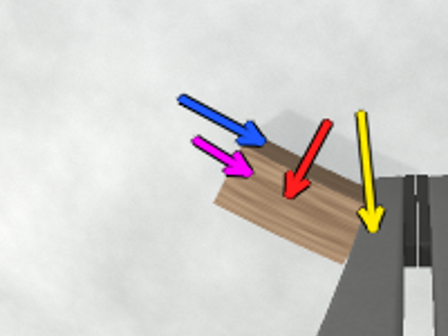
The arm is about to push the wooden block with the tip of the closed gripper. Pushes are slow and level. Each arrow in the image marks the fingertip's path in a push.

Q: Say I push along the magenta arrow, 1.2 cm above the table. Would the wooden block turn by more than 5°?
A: No
